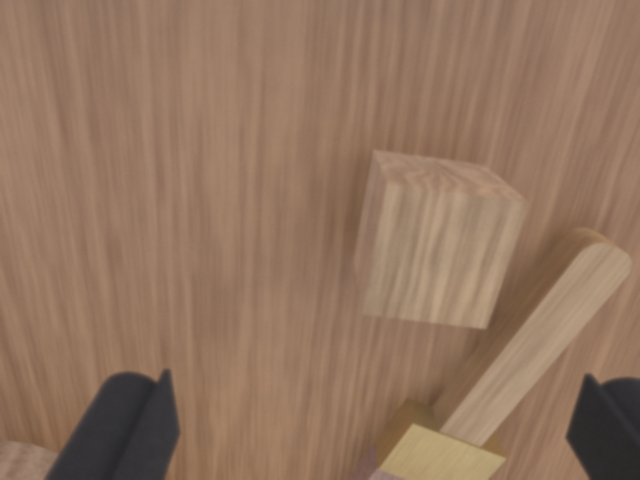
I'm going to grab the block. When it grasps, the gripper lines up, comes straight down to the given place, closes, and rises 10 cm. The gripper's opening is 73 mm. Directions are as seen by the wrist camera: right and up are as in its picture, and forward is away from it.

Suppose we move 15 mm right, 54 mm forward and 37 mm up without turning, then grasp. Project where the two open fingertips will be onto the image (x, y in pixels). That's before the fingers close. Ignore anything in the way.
(283, 215) and (527, 217)

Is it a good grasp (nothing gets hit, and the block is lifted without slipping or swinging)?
Yes.

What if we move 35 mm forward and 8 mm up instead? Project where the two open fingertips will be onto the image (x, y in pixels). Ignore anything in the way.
(217, 325) and (500, 328)
